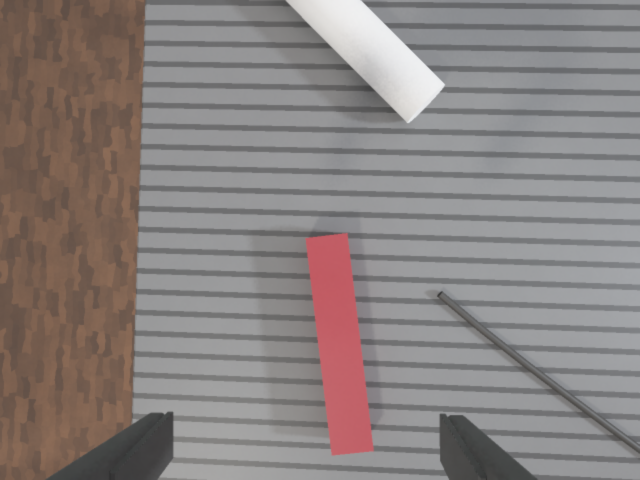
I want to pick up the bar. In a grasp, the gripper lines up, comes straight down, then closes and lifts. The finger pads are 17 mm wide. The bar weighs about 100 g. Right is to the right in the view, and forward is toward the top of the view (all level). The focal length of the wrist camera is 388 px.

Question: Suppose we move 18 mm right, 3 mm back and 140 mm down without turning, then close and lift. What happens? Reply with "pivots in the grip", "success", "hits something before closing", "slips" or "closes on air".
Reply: success

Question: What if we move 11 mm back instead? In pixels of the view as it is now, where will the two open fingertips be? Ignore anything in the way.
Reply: (173, 465) and (439, 468)

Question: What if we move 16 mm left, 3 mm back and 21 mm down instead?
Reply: (156, 415) and (386, 417)

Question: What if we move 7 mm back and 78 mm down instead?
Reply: (230, 378) and (400, 378)

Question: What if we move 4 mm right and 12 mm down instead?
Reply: (195, 419) and (440, 421)
